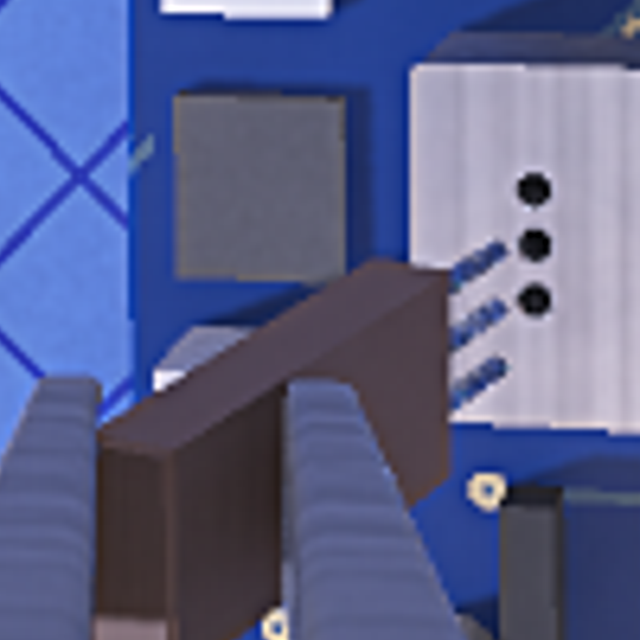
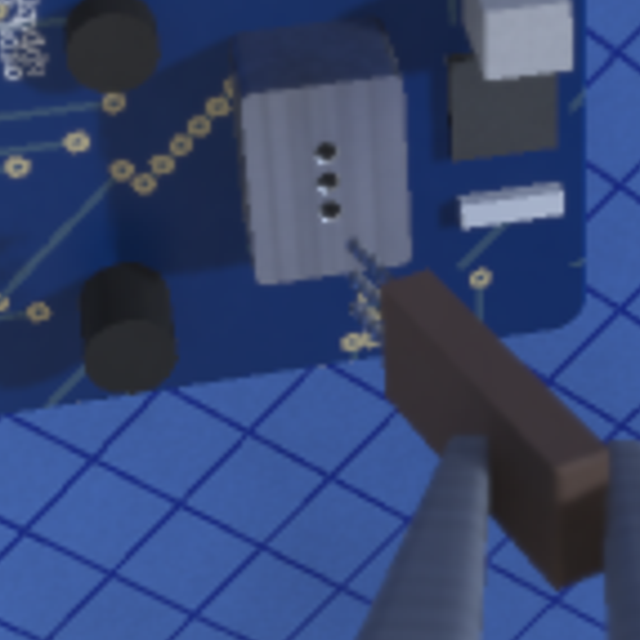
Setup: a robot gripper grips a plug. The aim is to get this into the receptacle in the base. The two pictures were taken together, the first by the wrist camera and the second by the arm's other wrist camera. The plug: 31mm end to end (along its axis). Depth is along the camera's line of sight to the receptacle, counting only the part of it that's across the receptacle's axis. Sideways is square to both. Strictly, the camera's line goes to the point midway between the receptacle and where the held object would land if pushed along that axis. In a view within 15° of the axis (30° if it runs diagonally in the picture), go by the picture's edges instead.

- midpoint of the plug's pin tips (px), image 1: [497, 309]
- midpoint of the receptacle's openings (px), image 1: [534, 246]
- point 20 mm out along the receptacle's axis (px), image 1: [467, 358]
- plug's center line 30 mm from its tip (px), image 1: [137, 555]
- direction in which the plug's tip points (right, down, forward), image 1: [0.50, -0.11, 0.86]
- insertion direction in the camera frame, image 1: [0.23, -0.04, 0.97]
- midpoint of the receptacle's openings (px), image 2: [328, 182]
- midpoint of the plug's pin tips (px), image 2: [353, 275]
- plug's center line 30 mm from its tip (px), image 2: [579, 518]
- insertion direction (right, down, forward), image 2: [-0.23, -0.46, 0.86]
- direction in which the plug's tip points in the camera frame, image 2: [-0.50, -0.34, 0.80]
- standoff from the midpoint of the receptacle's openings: 11.6 mm
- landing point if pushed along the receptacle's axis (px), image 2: [329, 181]
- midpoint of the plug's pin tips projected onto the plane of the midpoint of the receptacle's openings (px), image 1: [533, 247]
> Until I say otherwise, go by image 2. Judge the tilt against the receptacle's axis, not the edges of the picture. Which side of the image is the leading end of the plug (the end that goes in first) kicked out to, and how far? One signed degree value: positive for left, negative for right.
17°
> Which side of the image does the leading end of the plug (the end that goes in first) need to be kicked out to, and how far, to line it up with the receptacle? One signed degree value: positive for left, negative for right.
-17°
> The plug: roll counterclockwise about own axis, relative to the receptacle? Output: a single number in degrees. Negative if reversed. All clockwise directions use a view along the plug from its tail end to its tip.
-2
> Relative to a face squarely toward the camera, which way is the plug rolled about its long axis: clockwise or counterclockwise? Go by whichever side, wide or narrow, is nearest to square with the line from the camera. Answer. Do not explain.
clockwise
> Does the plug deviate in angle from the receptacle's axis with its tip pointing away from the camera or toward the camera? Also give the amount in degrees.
away, 2°
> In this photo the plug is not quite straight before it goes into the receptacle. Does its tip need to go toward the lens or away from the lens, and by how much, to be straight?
Toward the lens, 2°
